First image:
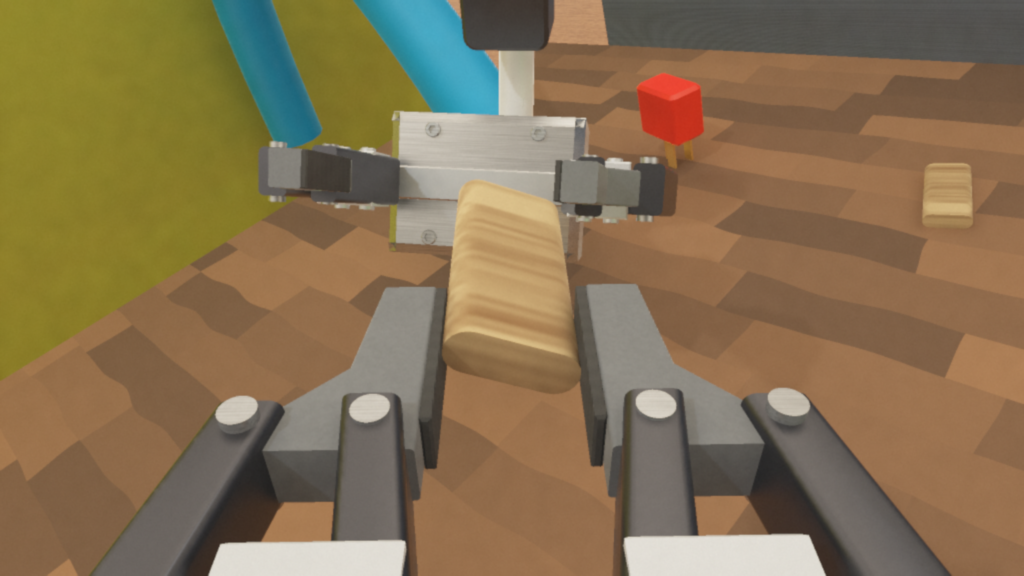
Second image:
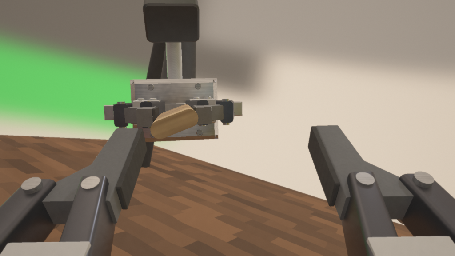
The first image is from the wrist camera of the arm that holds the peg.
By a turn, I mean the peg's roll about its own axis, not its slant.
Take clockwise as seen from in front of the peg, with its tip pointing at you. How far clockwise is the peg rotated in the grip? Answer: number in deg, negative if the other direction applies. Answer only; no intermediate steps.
-20
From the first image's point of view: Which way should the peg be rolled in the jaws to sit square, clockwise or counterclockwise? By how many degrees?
counterclockwise, 20°
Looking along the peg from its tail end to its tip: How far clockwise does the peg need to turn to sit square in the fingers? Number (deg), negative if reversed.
-20
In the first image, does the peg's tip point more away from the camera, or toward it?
away
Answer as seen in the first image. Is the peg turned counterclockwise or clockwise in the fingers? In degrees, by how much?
clockwise, 20°
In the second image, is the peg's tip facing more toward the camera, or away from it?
toward
